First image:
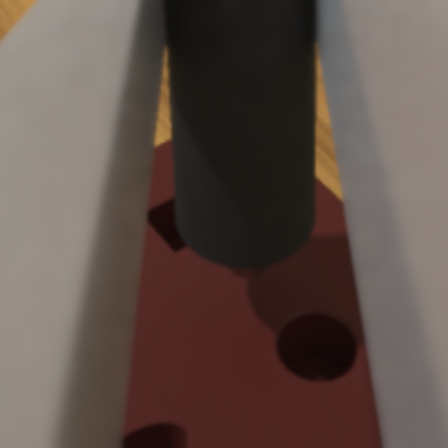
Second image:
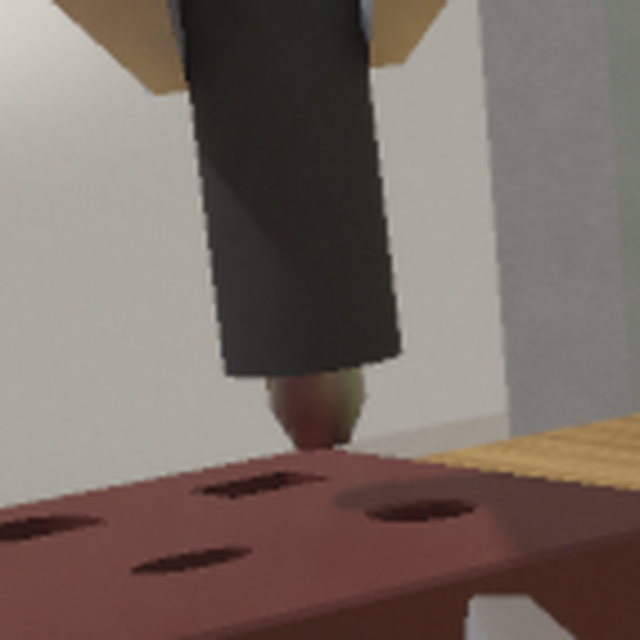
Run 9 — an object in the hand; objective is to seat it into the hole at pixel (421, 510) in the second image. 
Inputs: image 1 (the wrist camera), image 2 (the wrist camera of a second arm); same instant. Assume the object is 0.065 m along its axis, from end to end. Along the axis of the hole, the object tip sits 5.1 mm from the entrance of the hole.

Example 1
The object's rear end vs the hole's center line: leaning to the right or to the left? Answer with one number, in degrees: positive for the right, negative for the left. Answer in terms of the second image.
-2
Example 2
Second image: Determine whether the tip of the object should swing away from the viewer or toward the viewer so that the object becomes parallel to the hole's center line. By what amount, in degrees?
0°
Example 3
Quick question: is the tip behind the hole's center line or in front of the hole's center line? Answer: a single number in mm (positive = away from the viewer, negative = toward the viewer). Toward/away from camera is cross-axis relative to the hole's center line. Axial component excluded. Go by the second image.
+6.5
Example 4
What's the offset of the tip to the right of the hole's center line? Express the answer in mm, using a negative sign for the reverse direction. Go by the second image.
-7.9
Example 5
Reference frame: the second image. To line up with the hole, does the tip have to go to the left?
no
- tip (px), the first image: (247, 261)
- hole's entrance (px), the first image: (317, 344)
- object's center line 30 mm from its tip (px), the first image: (241, 47)
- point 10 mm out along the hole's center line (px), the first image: (321, 277)
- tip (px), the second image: (323, 445)
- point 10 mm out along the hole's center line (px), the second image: (412, 392)
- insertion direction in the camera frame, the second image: [0.08, 0.99, 0.08]
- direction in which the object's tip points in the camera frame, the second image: [0.12, 0.99, 0.08]
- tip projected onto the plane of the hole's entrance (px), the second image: (327, 503)
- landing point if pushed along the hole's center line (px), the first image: (246, 294)
